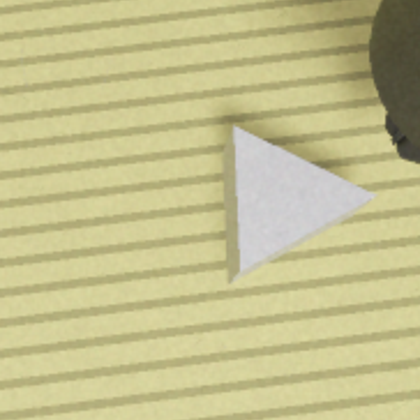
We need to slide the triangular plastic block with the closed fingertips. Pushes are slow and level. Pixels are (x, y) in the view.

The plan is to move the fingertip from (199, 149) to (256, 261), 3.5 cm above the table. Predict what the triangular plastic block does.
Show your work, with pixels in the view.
In the view, it goes mostly down.
The center of mass is at (274, 207). Projected to the push's height, it's at (281, 199).
The push's line passes left of the center of mass.
Pushing down, left of the center of mass, turns it counterclockwise.
Answer: It slides, and turns counterclockwise by about 20° (seen from above).
